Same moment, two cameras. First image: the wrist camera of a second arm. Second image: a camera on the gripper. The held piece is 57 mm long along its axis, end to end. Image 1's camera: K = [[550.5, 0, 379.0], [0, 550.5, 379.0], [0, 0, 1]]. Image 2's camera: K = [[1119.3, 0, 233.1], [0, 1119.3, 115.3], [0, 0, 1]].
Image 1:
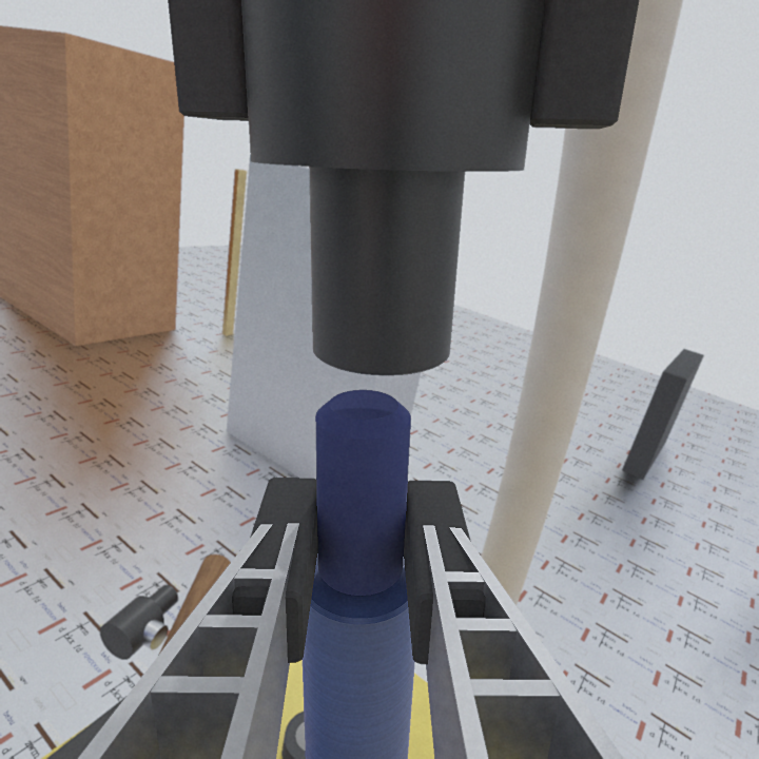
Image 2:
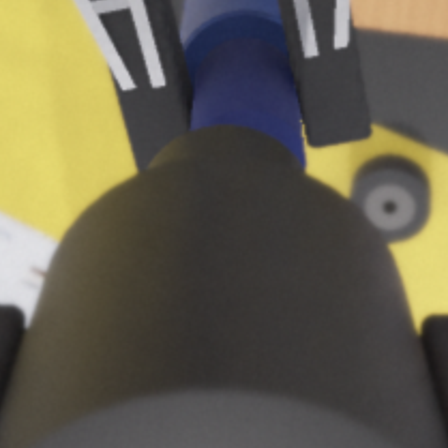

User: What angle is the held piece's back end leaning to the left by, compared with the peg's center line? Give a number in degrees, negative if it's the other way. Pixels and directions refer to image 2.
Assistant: 0
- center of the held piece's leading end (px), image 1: (381, 350)
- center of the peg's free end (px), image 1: (363, 403)
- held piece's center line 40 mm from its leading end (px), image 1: (392, 10)
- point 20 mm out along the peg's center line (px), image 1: (366, 266)
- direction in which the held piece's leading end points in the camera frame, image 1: [-0.03, 0.92, 0.39]
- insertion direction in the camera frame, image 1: [-0.03, 0.92, 0.39]
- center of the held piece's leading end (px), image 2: (225, 204)
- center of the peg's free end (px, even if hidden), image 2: (247, 172)
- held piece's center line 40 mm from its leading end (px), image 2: (220, 438)
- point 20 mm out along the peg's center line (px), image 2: (248, 256)
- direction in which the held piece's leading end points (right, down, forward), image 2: [0.00, -0.37, 0.93]
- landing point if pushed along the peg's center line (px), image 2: (226, 172)
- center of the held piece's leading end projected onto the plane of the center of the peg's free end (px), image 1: (379, 405)
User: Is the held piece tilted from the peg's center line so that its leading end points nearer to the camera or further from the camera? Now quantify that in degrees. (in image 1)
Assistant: 0 deg
